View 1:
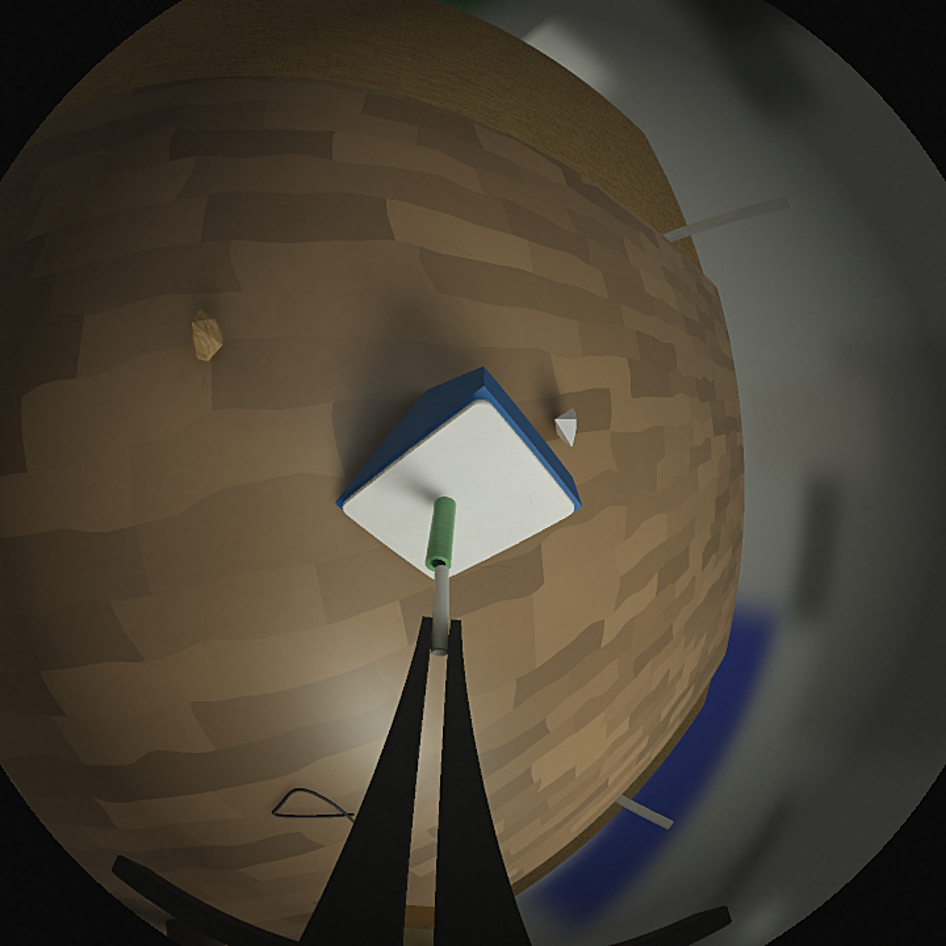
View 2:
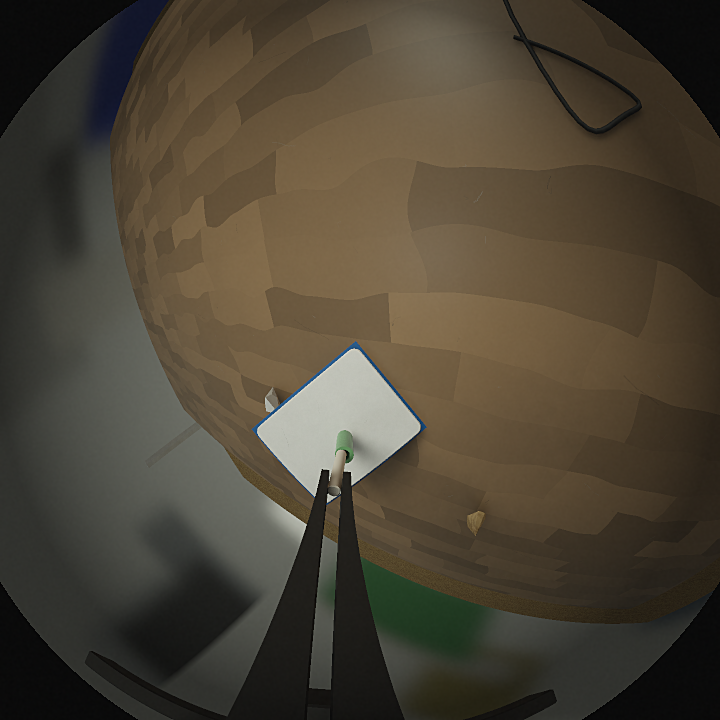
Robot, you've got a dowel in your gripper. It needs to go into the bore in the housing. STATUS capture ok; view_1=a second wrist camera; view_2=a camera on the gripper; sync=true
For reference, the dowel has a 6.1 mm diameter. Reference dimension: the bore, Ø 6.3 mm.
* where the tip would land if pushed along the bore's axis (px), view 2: (341, 453)
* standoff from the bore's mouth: 1 mm
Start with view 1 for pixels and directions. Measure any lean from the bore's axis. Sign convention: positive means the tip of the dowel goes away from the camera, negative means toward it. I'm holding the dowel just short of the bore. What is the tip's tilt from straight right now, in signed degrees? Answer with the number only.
6
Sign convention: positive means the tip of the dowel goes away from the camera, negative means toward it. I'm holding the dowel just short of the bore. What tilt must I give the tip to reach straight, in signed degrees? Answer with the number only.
-6
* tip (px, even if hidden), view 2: (341, 454)
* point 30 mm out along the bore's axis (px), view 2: (343, 475)
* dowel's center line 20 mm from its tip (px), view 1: (440, 606)
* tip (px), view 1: (441, 569)
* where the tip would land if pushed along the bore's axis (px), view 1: (442, 566)
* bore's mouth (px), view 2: (344, 455)
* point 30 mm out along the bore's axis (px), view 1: (430, 625)
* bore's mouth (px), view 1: (438, 564)
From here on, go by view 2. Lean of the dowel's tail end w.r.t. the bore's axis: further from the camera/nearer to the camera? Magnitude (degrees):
5° further
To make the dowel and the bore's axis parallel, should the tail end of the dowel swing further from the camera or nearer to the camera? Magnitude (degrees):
5° nearer
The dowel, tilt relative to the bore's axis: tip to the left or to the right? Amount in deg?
3° right
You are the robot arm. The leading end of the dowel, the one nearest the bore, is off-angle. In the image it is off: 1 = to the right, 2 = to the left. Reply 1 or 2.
1
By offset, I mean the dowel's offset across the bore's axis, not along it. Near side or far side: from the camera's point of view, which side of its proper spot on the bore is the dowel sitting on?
Near side
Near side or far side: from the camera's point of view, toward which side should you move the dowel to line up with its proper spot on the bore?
Far side
